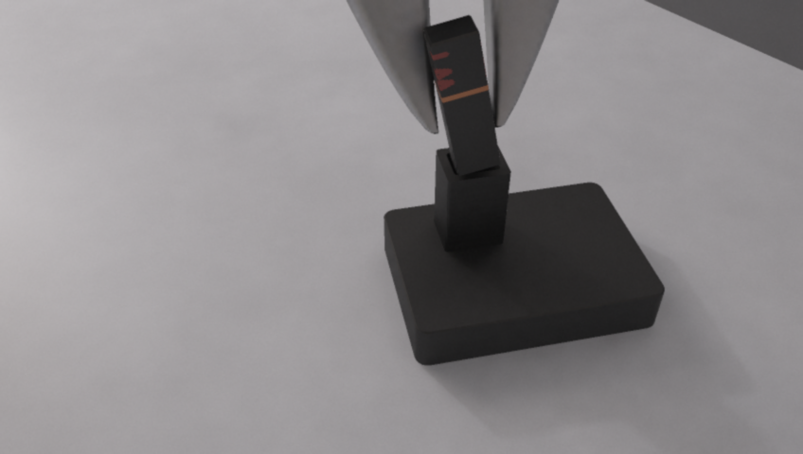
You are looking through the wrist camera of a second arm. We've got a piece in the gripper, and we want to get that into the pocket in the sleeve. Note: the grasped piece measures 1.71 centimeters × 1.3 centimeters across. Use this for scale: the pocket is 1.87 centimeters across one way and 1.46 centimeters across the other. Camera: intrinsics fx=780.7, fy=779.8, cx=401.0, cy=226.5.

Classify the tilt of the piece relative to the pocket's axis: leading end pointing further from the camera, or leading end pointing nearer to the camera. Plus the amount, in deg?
further, 3.6°
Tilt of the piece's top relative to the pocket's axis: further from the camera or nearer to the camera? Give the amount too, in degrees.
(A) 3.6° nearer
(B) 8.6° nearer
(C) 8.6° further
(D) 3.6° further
A
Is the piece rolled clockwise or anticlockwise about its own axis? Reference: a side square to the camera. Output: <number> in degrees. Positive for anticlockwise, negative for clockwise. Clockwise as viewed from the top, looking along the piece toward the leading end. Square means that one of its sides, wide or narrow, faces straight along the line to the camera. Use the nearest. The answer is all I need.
7.3
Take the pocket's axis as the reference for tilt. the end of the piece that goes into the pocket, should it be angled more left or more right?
left
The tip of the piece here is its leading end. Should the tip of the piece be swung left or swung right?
It should be swung left.
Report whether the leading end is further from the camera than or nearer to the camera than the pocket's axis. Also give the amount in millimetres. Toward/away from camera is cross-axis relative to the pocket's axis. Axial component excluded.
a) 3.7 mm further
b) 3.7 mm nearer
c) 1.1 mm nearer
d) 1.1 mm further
b
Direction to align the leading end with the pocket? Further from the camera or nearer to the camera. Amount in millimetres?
further, 3.7 mm
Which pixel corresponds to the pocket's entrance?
(472, 161)
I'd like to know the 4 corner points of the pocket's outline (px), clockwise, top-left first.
(445, 153), (490, 147), (501, 169), (454, 175)
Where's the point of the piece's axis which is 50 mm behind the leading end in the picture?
(455, 52)
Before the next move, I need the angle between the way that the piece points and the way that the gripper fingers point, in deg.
29.5°
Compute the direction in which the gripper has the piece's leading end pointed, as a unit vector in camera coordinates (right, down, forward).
[0.21, 0.70, 0.68]
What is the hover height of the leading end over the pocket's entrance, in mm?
2.7 mm
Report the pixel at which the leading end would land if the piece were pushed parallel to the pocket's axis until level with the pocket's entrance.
(475, 167)
